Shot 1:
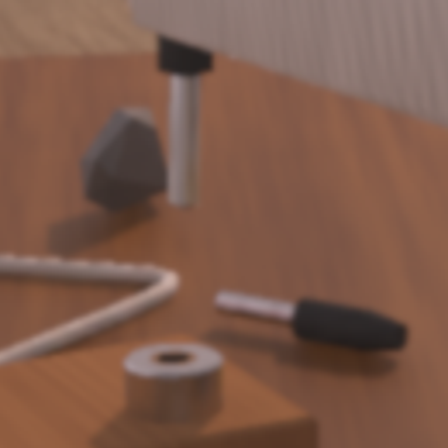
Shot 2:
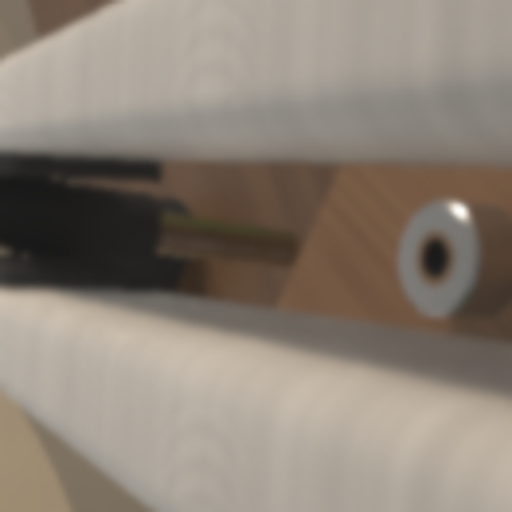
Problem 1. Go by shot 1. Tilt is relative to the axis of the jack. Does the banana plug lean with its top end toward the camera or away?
away
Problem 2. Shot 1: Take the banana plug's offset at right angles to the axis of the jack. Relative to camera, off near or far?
Near
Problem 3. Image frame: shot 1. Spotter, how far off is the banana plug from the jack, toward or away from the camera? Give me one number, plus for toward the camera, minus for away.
+1.1 mm
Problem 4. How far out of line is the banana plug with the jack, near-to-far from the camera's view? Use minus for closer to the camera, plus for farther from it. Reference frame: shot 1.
-1.1 mm
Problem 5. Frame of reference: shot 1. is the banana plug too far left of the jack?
no
